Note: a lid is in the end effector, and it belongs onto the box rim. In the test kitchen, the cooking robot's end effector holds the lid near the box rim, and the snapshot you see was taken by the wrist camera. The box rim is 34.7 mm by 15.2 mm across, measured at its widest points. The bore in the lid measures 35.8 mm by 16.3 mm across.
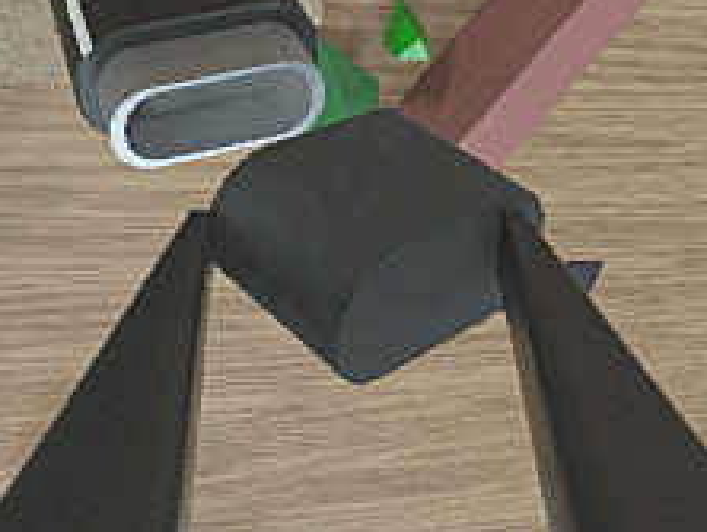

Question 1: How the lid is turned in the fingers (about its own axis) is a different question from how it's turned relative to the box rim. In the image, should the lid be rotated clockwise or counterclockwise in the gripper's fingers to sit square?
counterclockwise
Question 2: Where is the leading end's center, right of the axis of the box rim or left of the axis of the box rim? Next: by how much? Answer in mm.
7.9 mm right
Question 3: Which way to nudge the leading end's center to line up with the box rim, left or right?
Left
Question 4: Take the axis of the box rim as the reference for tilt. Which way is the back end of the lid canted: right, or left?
It's canted right.
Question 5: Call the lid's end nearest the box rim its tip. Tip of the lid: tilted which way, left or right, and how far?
21.3° to the left
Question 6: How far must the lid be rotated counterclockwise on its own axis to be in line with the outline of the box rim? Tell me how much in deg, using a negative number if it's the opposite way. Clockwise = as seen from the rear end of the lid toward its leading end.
11.5
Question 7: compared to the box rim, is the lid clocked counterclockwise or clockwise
clockwise
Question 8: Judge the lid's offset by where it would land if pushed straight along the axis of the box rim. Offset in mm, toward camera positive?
-5.8 mm
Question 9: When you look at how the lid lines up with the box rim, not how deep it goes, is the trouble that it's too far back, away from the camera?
Yes
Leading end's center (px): (314, 186)
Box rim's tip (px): (220, 114)
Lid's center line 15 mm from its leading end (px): (385, 238)
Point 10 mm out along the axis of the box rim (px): (238, 153)
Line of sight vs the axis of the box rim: 39.5°
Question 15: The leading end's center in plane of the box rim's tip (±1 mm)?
No
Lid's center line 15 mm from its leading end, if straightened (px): (350, 255)
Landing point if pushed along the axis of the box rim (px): (277, 117)
